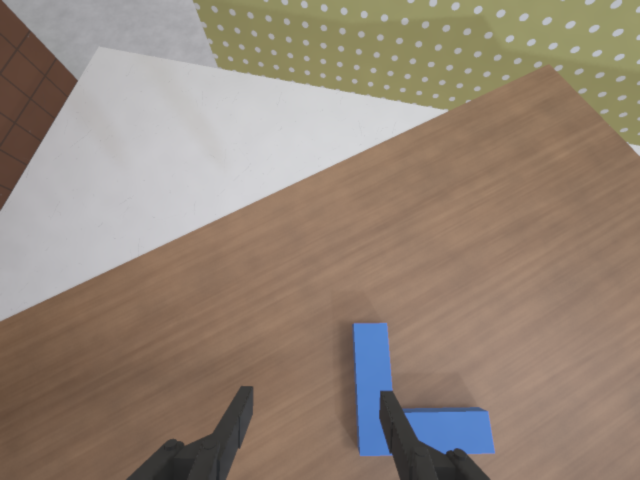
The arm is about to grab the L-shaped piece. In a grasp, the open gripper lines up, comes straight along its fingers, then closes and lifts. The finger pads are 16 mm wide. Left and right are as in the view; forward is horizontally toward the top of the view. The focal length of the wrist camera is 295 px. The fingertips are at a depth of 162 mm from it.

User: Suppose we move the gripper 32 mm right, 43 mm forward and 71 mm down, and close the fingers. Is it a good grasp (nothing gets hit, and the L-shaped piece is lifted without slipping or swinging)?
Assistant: Yes.

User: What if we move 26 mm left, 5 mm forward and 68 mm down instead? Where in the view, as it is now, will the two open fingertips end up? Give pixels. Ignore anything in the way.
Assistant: [239, 373] and [328, 376]

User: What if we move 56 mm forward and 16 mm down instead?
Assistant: [264, 299] and [369, 302]

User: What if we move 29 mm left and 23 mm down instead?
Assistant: [214, 392] and [325, 395]

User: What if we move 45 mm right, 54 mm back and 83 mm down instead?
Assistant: [330, 455] and [421, 458]
